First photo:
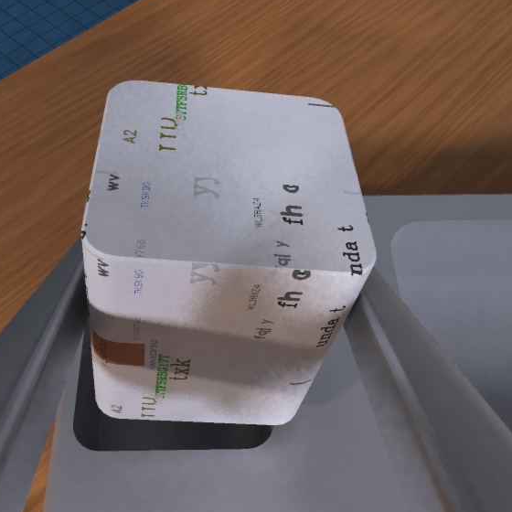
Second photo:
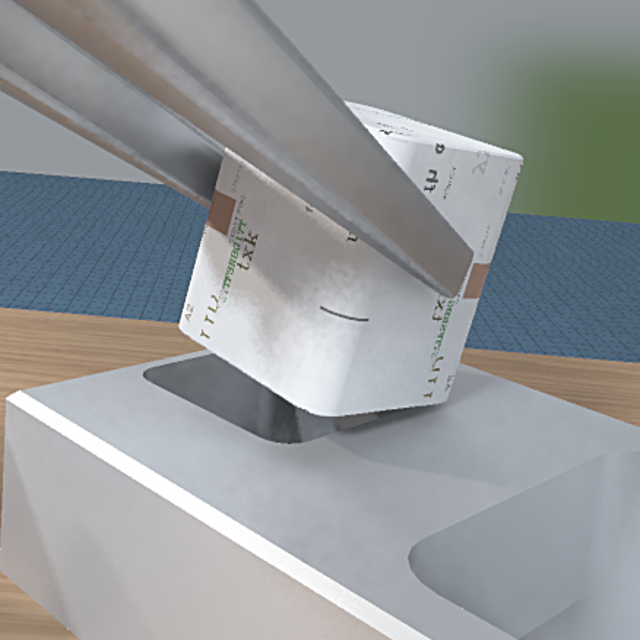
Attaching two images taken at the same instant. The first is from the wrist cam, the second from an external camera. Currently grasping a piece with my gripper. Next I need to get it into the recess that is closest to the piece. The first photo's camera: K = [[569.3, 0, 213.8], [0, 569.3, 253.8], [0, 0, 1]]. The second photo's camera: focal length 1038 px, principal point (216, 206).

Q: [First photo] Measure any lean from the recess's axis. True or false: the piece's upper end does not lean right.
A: false
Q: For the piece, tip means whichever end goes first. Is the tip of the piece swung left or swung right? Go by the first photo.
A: It's swung left.
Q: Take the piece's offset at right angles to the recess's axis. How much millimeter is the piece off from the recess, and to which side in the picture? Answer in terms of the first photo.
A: 6.6 mm to the right
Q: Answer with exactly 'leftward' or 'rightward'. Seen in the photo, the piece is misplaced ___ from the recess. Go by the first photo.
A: rightward
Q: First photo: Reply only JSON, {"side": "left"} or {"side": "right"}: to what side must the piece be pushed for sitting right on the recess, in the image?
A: {"side": "left"}
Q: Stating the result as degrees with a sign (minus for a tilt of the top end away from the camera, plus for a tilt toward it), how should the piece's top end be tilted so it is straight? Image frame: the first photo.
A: +7°
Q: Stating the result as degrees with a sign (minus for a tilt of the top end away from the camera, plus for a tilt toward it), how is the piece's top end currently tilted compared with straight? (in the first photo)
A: -7°
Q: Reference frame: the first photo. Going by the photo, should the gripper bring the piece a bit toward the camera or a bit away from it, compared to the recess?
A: A bit toward the camera, 1.7 mm.
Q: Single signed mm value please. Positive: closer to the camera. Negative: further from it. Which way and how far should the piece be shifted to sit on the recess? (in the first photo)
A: 1.7
